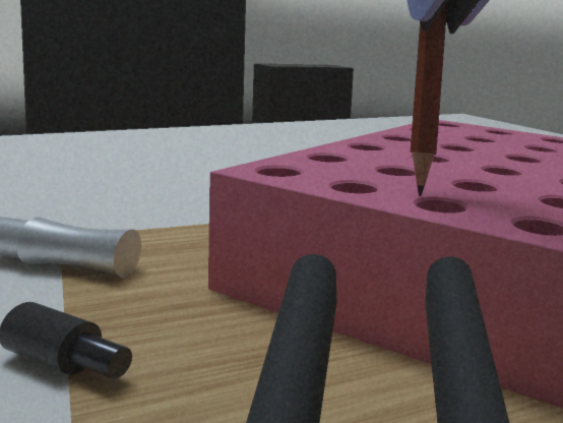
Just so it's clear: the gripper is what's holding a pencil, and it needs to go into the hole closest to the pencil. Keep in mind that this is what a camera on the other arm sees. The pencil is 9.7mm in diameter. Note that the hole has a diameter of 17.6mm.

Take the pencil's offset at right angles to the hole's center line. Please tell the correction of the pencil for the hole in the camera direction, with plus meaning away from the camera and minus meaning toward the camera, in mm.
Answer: -6.1 mm
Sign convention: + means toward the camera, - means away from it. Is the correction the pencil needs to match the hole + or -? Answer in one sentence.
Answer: The correction is +.
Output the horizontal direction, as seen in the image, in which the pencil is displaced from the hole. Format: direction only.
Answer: left
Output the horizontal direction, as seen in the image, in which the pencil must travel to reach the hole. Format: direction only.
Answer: right
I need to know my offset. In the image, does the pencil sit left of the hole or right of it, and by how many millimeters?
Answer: Left of it, 7.7 mm
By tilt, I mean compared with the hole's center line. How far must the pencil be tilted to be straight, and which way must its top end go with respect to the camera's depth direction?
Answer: 14.8 degrees, top end toward the camera
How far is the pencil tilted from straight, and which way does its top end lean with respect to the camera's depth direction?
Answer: 14.8 degrees, top end away from the camera
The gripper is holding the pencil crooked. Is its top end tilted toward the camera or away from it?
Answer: away
